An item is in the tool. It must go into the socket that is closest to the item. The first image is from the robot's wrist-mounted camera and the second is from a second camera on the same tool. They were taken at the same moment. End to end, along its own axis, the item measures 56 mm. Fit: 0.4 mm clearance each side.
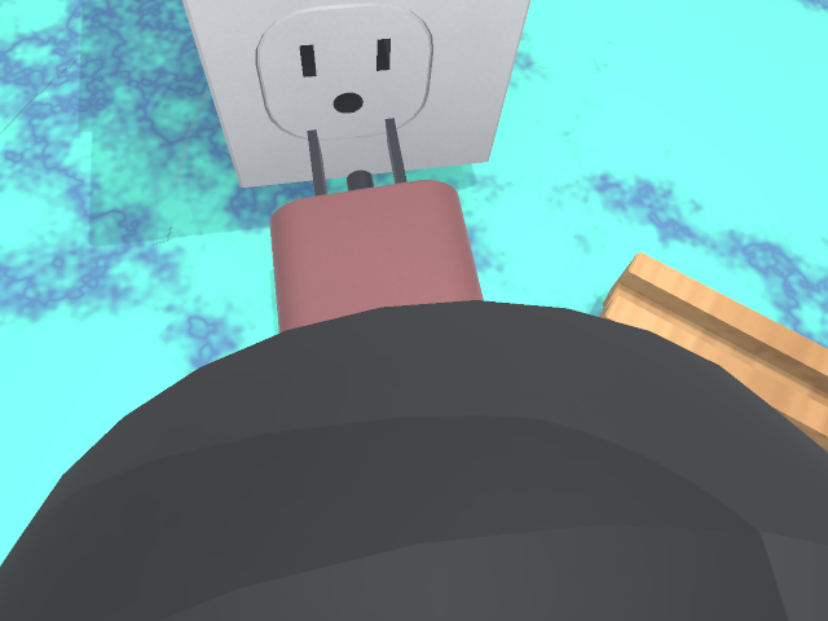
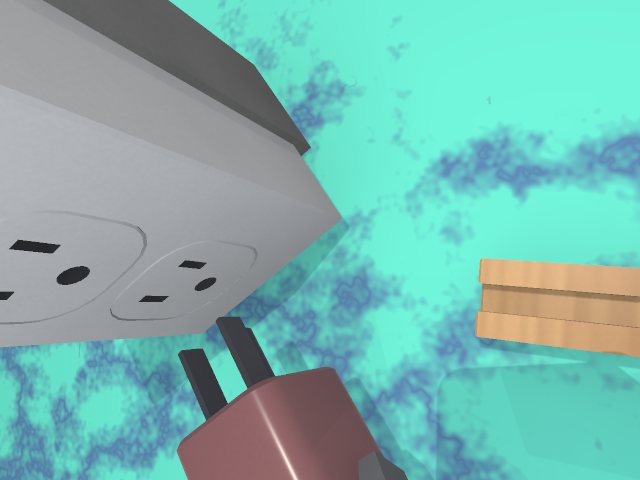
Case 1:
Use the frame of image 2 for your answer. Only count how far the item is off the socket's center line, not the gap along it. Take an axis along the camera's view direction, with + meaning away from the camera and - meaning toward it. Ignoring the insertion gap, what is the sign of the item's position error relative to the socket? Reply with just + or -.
+
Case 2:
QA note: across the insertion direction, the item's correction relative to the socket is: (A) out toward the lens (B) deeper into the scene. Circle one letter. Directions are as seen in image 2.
A
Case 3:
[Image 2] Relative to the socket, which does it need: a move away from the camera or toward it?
toward
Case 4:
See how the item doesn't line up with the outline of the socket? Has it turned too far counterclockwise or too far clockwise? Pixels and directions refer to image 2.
counterclockwise
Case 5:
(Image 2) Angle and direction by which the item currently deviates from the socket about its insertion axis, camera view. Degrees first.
4° counterclockwise
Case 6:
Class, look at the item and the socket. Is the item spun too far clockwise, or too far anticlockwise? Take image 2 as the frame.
anticlockwise
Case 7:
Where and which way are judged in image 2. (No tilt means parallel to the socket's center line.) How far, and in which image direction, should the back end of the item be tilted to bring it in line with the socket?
2° to the right
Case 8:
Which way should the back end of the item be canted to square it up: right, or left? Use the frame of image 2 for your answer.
It should be canted right.
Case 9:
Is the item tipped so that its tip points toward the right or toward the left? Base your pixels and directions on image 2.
Its tip points toward the right.
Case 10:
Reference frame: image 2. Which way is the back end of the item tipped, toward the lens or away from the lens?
Toward the lens
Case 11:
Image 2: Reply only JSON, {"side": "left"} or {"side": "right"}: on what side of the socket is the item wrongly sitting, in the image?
{"side": "right"}
